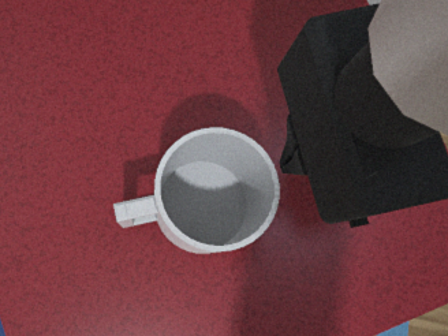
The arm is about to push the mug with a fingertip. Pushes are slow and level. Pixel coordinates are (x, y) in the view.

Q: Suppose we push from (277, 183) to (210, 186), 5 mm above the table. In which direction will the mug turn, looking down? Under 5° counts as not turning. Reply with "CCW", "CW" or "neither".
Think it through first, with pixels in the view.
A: In the view, it goes mostly left.
The center of mass is at (199, 200). Projected to the push's height, it's at (195, 205).
The push's line passes above the center of mass.
Pushing left, above the center of mass, turns it counterclockwise.
Answer: CCW
